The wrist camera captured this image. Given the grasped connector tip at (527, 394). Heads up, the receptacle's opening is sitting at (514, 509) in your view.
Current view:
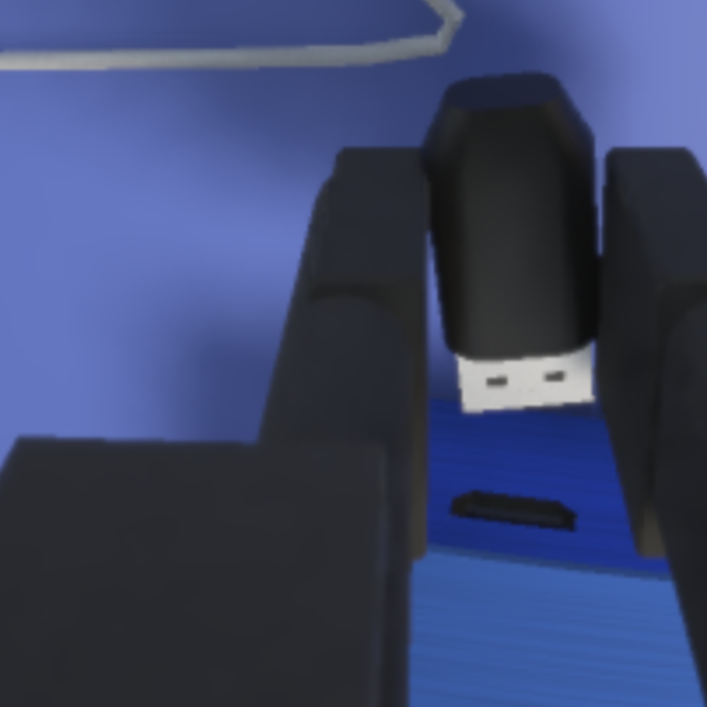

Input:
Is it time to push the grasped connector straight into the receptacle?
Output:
No. Swing the grasped connector's tail end 8° to the right and 8° away from the viewer, pivoting on its tip. Roll it 9° clockwise, as seen from its tail end. Shift the grasped connector 1 mm toward the viewer. Then guide it straight in.

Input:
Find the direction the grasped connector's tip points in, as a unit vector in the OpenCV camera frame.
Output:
[0.10, 0.83, 0.55]

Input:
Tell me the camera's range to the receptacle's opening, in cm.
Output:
15.8 cm

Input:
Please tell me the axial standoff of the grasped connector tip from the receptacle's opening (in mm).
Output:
16 mm

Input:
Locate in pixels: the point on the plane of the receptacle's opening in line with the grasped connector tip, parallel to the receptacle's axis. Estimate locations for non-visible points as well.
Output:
(513, 505)

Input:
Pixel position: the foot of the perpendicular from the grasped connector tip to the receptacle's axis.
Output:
(528, 398)
